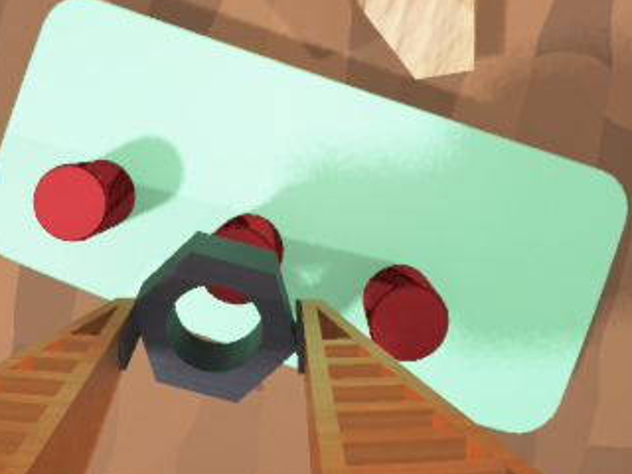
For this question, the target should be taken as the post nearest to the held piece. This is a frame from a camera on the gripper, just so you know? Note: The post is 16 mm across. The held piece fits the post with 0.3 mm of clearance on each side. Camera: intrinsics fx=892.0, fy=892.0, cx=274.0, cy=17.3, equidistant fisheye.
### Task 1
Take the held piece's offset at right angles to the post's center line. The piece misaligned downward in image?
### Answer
Yes
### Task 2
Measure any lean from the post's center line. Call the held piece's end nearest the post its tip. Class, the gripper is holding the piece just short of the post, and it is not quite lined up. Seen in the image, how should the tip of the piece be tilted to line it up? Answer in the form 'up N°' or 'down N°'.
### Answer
down 10°
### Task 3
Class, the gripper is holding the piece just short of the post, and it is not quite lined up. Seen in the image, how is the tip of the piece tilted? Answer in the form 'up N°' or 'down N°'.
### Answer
up 10°
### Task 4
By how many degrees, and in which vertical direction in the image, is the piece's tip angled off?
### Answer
10° up
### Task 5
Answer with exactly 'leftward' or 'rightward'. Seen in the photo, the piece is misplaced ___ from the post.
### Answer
leftward
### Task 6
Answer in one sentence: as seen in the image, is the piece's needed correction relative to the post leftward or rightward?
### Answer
Its needed correction is rightward.
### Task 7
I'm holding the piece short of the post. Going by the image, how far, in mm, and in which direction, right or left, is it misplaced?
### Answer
3.0 mm, left
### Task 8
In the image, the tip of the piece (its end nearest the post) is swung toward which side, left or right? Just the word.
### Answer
left
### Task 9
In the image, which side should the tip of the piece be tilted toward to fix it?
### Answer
Right
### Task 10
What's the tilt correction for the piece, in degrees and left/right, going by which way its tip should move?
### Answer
3° right
